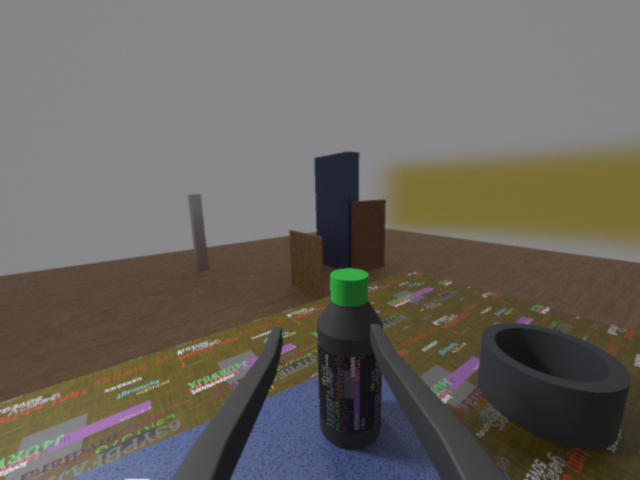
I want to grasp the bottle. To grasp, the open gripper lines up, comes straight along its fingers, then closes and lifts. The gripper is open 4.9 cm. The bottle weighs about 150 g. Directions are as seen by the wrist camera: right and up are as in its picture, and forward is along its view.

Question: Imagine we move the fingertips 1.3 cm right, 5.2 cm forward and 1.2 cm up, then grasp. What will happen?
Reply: It's held firmly, and lifts cleanly.

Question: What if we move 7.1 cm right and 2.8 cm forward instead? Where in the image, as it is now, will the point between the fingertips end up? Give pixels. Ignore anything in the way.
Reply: [432, 319]

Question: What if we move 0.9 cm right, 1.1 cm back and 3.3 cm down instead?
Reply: [344, 405]
